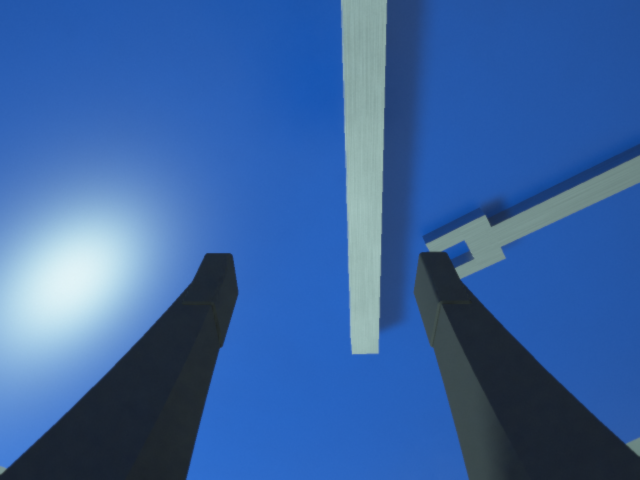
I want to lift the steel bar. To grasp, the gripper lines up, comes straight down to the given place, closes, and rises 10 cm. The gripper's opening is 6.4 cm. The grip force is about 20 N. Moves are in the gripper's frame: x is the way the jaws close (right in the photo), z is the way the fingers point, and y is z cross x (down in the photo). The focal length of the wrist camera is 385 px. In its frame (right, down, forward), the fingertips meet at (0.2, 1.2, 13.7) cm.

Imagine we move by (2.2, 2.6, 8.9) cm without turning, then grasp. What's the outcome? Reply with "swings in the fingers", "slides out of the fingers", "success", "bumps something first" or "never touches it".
never touches it

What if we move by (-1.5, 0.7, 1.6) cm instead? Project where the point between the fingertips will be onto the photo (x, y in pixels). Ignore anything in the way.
(287, 264)

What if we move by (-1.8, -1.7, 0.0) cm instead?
(270, 234)
